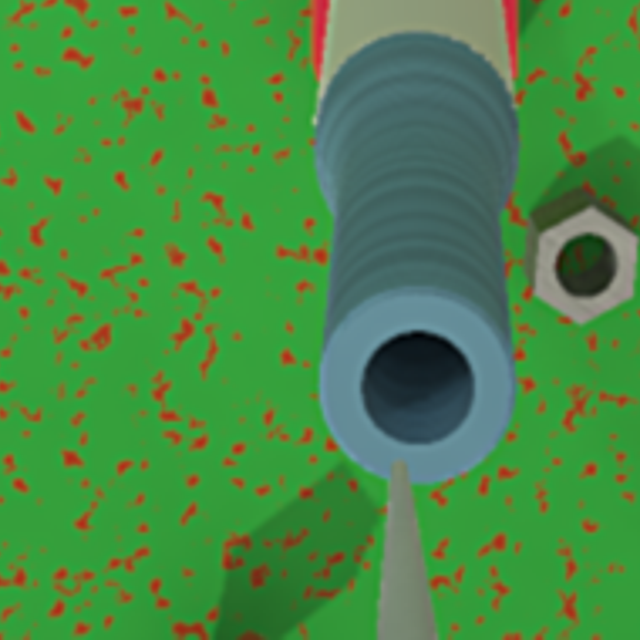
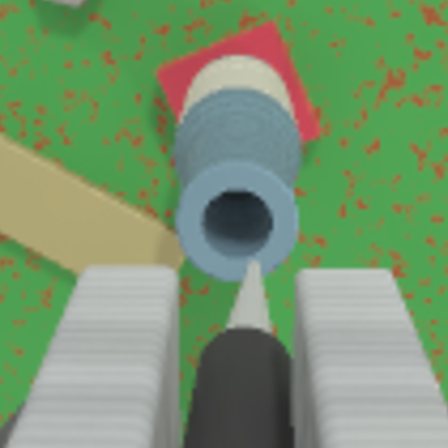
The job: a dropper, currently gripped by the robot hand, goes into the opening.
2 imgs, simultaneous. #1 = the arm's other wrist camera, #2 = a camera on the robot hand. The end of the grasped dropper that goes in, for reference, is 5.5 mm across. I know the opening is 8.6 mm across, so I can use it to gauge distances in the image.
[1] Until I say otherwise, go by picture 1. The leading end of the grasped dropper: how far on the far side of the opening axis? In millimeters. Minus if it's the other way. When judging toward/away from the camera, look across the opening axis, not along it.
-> -2
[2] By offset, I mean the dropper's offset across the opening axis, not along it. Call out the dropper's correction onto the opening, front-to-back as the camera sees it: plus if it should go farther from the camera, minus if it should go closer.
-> +2 mm
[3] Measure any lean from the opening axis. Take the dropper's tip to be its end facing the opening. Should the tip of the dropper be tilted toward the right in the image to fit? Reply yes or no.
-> yes
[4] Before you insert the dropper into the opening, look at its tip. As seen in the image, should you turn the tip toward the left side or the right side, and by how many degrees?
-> The right side, 2 degrees
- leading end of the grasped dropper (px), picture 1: [399, 467]
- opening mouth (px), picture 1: [418, 387]
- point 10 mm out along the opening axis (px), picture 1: [418, 461]
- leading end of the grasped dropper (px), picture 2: [254, 265]
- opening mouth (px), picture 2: [237, 224]
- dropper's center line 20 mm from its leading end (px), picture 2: [249, 324]
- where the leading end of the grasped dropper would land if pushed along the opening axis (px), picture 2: [252, 233]
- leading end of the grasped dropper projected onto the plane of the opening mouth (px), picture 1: [400, 364]
